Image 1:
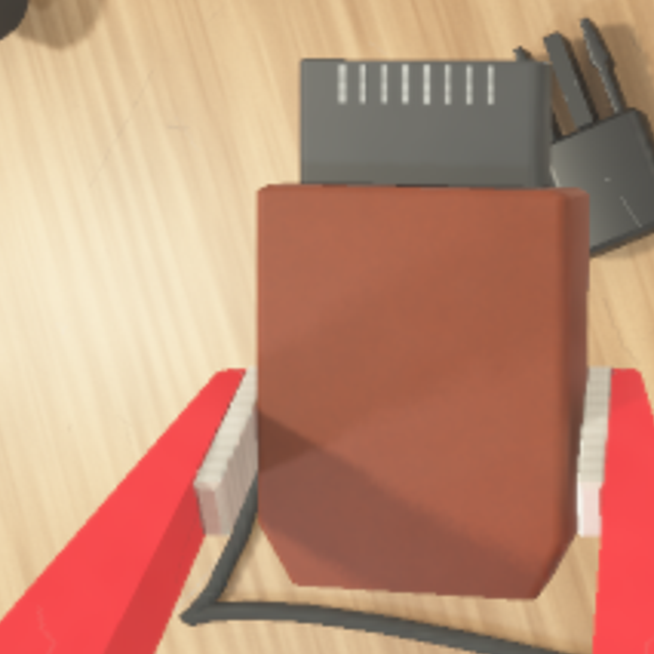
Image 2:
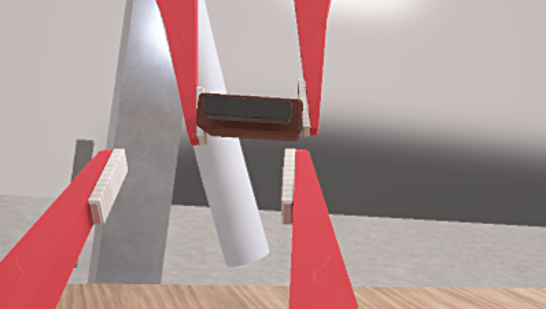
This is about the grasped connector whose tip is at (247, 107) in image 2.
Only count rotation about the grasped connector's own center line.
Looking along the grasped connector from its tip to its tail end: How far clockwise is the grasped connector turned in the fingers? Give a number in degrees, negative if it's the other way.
8.6
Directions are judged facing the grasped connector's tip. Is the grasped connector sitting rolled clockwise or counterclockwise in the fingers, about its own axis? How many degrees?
8.6 degrees clockwise
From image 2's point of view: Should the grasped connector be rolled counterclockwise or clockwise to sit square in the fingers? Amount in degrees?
8.6 degrees counterclockwise
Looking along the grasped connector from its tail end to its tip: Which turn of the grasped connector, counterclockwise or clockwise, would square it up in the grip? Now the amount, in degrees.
8.6 degrees clockwise
